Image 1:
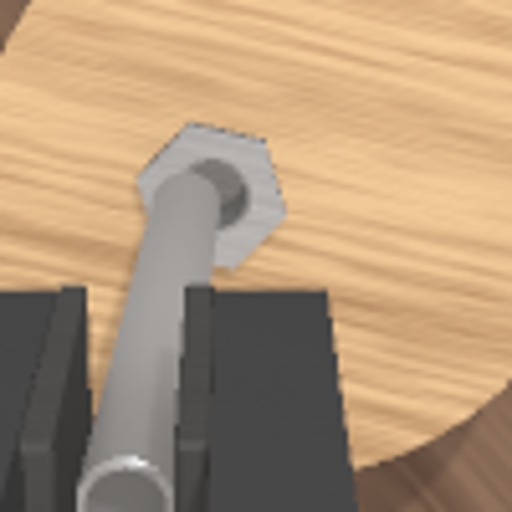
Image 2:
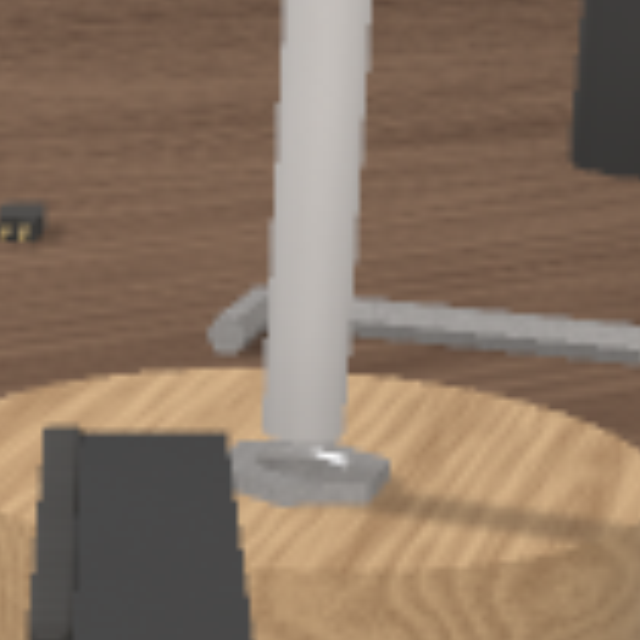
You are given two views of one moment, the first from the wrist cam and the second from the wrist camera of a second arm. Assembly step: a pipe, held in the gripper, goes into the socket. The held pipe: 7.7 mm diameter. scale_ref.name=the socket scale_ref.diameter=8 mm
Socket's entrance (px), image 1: x=211, y=198
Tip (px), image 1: x=186, y=205
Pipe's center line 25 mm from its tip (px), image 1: x=173, y=269
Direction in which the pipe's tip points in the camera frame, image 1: [0.02, -0.37, 0.93]
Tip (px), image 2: x=302, y=431
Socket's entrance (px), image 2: x=302, y=461
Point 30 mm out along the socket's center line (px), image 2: x=320, y=150
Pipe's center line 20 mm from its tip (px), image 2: x=314, y=223
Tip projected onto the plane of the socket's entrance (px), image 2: x=300, y=469
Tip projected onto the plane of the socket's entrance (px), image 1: x=187, y=196

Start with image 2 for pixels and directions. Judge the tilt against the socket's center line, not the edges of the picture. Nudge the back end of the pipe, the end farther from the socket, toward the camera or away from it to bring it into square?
Away from it

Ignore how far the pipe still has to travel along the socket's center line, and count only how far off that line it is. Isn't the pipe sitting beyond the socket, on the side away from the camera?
No

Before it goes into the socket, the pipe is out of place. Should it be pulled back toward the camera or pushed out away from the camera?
Pushed out
